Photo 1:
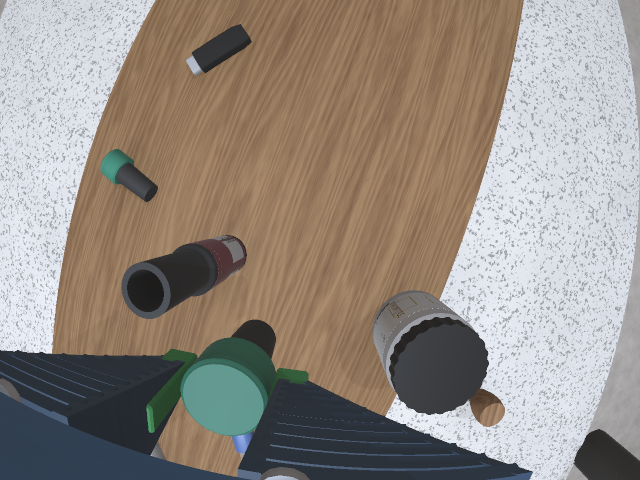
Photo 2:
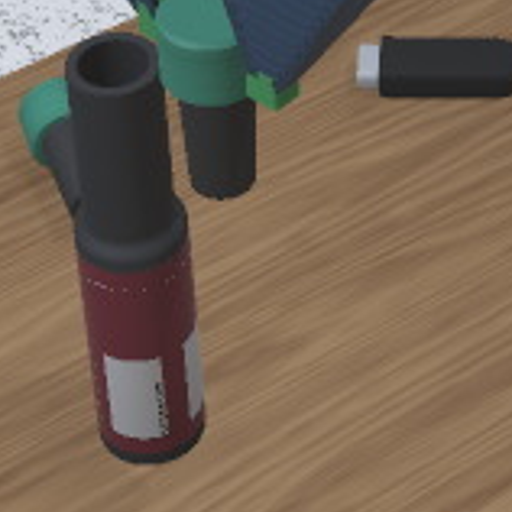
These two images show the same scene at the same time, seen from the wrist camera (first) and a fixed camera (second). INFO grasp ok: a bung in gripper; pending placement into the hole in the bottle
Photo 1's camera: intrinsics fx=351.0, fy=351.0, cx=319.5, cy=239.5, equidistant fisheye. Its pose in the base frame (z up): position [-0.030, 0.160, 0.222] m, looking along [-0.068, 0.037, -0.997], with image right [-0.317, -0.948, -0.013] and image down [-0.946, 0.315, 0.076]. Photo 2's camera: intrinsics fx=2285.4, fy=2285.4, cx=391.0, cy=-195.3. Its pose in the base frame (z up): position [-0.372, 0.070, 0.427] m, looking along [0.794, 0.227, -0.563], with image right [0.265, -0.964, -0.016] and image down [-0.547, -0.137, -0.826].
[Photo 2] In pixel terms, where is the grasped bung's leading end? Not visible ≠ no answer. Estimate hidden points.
[223, 176]
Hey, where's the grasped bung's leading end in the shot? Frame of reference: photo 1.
[256, 338]
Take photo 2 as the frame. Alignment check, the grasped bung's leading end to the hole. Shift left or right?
Left
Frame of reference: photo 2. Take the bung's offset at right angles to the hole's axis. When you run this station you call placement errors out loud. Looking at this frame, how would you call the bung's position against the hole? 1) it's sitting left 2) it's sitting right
2
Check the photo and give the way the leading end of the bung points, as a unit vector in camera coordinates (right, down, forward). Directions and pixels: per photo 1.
[0.01, -0.08, 1.00]
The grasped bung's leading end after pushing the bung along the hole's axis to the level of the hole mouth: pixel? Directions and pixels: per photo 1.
[256, 338]
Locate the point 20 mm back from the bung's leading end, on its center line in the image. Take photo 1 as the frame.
[243, 362]
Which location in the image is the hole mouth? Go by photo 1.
[145, 291]
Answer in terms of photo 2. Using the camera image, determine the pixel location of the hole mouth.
[113, 63]
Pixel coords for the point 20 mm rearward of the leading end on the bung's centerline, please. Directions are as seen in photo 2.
[217, 100]
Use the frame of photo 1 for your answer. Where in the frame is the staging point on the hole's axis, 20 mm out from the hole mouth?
[114, 304]
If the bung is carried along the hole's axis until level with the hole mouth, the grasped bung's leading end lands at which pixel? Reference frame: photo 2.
[223, 177]
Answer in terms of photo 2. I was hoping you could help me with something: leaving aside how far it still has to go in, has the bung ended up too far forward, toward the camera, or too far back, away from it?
forward
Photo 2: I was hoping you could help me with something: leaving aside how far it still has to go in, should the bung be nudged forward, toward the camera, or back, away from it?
back
